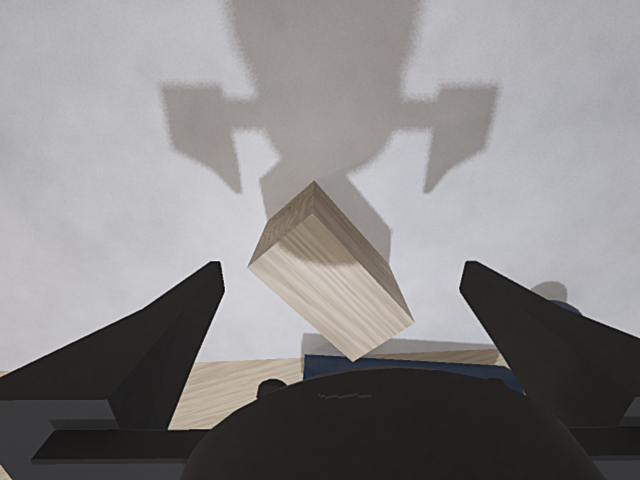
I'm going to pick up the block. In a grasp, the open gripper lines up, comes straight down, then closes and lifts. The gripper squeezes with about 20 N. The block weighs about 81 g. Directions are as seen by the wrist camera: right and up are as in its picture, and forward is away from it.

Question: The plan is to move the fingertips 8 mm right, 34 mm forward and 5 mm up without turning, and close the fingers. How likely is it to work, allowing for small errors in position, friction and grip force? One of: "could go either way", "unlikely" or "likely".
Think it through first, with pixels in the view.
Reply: Open fingertips: (260, 257) and (446, 257)
Their height above the table: 23 mm
Way in: clear.
The fingers overlap it by 30 mm from their tips.
Width at the pads: 50 mm
Once gripped, the pads press on it about 10° from head-on.
Weight: about 81 g
Center of mass: (332, 266), 4 mm horizontally from the middle of where it's gripped
The pads can hold that.
Answer: likely
